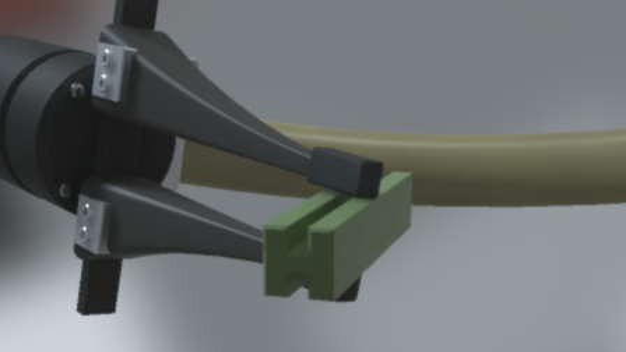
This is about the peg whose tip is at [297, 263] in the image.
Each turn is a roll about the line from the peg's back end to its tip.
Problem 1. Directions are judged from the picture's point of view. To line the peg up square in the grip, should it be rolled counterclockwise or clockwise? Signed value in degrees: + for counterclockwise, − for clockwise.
-9.5
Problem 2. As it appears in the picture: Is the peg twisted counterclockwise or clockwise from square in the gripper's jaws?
counterclockwise
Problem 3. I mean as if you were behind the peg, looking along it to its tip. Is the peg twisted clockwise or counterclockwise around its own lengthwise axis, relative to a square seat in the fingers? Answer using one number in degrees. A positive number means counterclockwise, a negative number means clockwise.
-9.5
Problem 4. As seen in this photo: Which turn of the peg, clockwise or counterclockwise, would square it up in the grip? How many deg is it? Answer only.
9.5° clockwise
